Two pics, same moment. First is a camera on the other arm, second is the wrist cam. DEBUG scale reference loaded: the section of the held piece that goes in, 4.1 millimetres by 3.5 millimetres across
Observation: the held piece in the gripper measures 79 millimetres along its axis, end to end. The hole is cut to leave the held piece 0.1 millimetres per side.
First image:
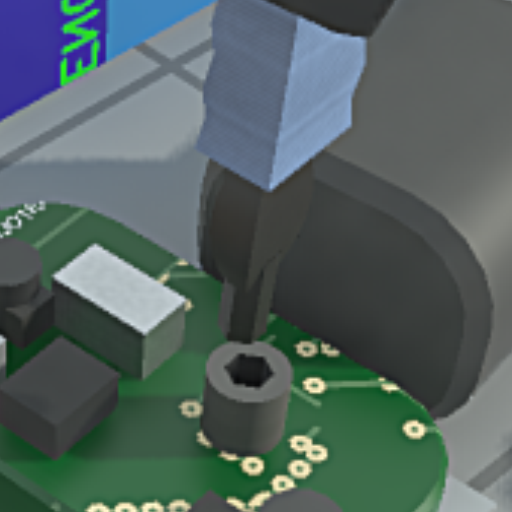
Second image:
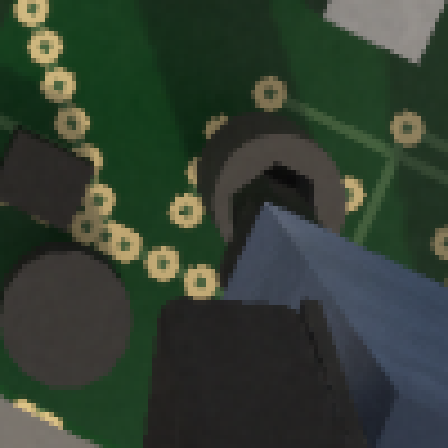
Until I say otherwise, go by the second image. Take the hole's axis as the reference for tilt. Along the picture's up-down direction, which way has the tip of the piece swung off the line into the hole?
Upward
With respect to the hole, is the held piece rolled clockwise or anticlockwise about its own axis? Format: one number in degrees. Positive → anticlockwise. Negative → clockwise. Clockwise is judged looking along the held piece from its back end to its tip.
0
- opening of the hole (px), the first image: x=249, y=370
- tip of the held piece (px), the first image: x=241, y=329
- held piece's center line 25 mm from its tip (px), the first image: x=283, y=82
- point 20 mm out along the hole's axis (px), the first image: x=273, y=190
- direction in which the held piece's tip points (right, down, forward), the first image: [-0.05, 0.66, 0.75]
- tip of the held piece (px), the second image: x=263, y=211
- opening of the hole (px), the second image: x=280, y=202
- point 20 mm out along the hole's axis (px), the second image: x=353, y=293
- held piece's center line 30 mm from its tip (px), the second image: x=391, y=397
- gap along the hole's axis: 0.66 cm
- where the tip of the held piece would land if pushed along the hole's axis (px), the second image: x=244, y=185
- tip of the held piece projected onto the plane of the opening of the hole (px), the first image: x=234, y=384
